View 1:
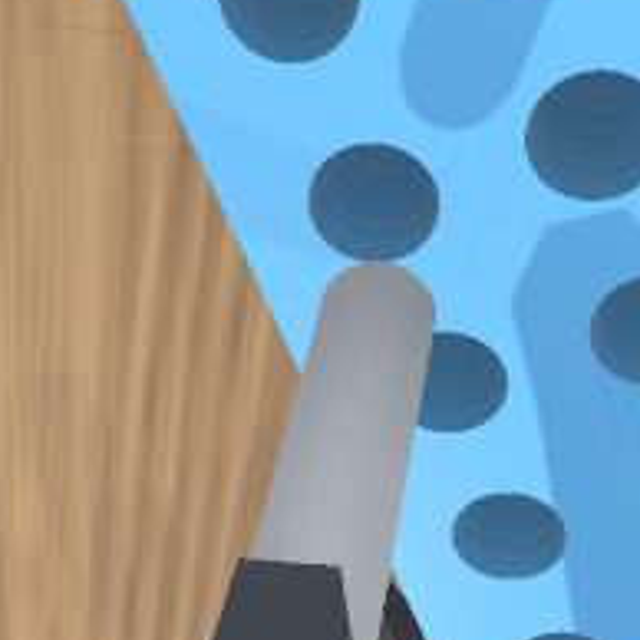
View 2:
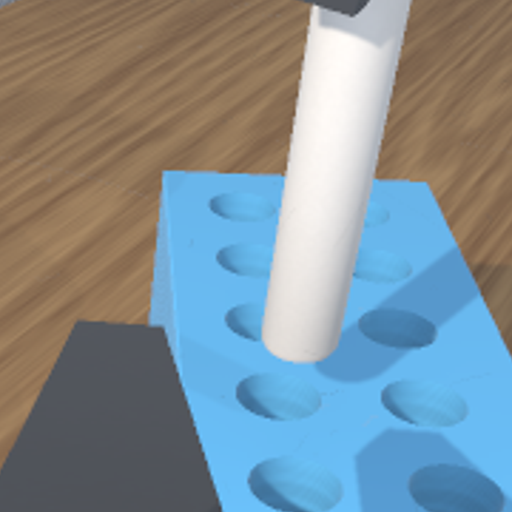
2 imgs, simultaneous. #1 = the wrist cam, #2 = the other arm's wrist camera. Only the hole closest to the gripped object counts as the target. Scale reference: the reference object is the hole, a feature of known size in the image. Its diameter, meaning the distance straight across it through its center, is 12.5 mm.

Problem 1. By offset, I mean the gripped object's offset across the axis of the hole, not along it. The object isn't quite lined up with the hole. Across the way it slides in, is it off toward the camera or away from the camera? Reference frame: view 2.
toward
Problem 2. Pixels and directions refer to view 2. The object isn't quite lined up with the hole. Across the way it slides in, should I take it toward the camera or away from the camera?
away
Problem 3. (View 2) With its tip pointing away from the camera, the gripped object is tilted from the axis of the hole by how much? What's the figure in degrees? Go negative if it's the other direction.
2.1
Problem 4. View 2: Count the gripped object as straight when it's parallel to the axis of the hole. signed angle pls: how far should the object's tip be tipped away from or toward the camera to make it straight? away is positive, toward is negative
-2.1°
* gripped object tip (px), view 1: (379, 305)
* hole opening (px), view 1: (373, 204)
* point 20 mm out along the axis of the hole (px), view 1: (343, 321)
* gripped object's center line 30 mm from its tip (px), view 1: (329, 527)
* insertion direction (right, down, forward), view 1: [0.19, -0.68, 0.70]
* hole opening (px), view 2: (278, 396)
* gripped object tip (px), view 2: (298, 343)
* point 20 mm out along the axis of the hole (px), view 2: (302, 269)
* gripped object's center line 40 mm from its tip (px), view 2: (355, 37)
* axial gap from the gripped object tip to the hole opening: 11.2 mm
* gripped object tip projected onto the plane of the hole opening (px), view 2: (285, 412)
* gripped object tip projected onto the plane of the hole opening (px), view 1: (394, 241)
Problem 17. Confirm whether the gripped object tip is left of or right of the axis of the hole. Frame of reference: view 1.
right
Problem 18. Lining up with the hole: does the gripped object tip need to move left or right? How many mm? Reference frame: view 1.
left, 2.7 mm
